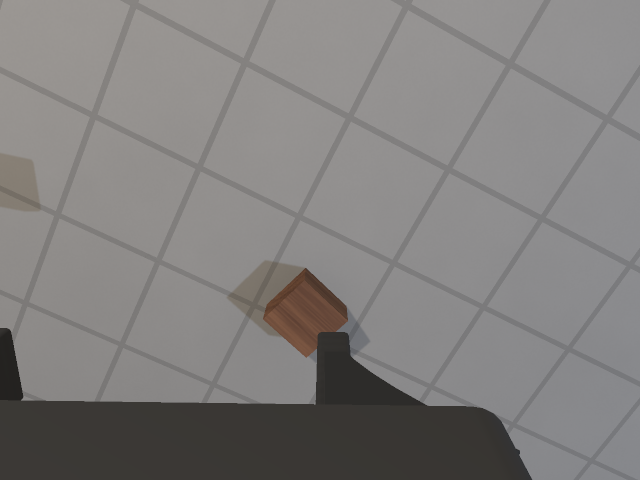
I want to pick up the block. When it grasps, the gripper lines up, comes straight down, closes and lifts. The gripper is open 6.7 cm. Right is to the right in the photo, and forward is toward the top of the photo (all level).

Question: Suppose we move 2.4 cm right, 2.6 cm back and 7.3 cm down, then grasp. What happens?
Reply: The fingers miss it, and close on air.

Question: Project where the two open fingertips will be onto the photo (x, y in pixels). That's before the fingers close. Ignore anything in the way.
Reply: (207, 322) and (384, 324)

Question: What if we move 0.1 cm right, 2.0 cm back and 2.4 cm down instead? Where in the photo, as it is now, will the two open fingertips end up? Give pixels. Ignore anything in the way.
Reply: (86, 381) and (323, 384)

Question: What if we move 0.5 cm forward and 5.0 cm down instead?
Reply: (107, 266) and (319, 268)

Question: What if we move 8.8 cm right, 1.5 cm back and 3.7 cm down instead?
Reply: (388, 343) and (611, 346)

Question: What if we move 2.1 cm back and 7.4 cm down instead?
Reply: (142, 308) and (320, 310)

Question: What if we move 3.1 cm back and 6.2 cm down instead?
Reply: (133, 348) and (319, 351)
